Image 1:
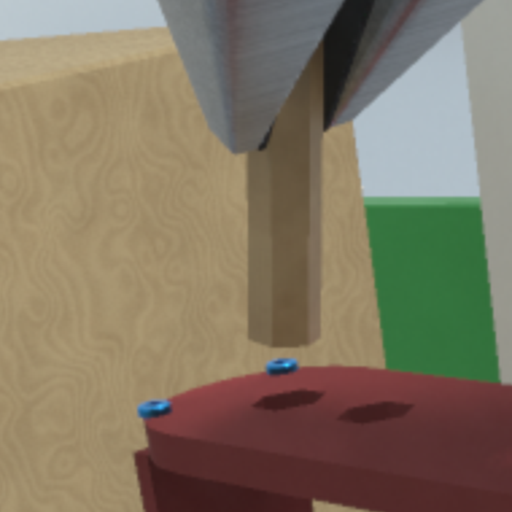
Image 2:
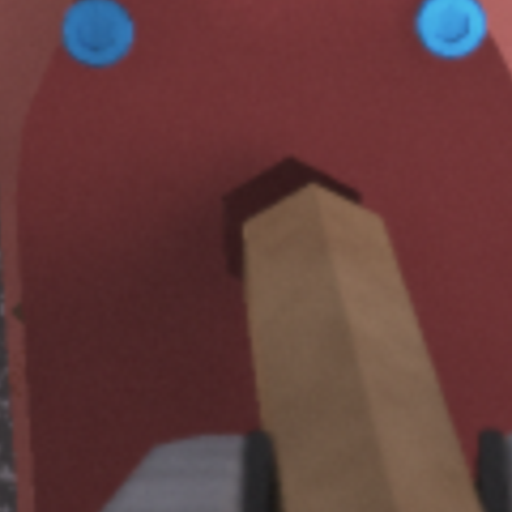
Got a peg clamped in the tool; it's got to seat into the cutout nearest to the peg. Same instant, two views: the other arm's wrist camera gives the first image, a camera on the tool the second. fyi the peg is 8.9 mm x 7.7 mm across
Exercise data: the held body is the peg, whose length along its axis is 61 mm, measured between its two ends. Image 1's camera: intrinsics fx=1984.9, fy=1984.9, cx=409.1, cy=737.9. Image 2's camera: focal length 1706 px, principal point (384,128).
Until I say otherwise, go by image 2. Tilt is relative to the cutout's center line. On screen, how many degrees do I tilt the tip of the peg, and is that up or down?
7.9°, down
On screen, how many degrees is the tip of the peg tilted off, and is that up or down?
7.9°, up
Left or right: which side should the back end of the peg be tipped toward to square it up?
Left
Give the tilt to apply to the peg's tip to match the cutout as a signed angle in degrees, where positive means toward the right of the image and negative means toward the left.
+4.8°
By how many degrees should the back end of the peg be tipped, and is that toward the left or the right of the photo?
4.8°, toward the left.
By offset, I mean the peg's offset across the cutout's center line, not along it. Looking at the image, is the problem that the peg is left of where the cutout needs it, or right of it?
It's right of it.
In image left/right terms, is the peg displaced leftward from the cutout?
No
